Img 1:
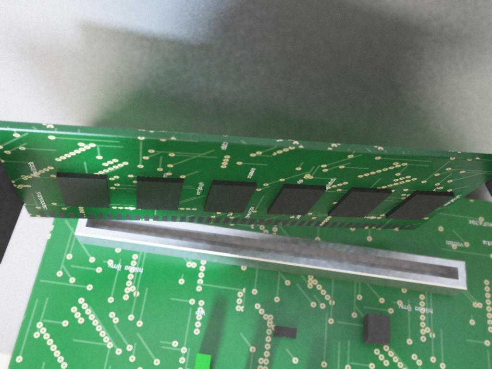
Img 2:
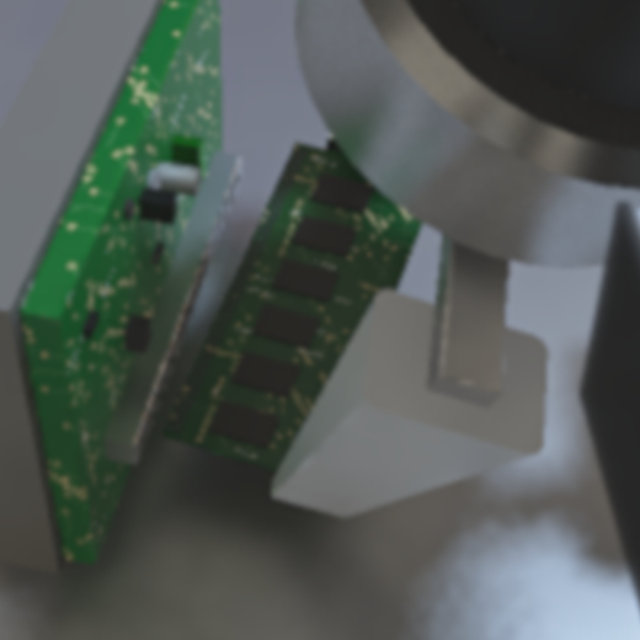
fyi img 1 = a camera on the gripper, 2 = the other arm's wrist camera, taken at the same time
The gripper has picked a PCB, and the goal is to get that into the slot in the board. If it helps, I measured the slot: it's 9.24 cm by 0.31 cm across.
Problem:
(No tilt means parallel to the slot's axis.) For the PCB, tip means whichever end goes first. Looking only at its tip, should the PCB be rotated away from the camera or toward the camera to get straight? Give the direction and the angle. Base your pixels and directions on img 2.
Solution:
Toward the camera, 5°

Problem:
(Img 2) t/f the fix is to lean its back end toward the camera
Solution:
false

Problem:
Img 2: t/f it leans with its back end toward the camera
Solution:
true

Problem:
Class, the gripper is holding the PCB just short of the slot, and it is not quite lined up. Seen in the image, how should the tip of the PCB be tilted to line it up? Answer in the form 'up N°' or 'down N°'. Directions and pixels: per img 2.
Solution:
down 5°

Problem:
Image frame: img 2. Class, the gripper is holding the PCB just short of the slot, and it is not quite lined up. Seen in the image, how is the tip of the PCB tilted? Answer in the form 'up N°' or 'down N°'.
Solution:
up 5°

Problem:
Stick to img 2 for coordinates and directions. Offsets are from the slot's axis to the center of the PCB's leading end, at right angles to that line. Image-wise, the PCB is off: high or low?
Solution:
High

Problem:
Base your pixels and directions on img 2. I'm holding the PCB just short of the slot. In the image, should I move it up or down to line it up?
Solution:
down

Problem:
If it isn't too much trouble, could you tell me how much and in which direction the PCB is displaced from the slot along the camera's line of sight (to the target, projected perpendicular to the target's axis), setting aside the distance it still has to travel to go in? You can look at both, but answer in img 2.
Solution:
8.8 mm away from the camera

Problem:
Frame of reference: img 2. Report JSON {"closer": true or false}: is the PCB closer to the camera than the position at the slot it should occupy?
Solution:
{"closer": false}
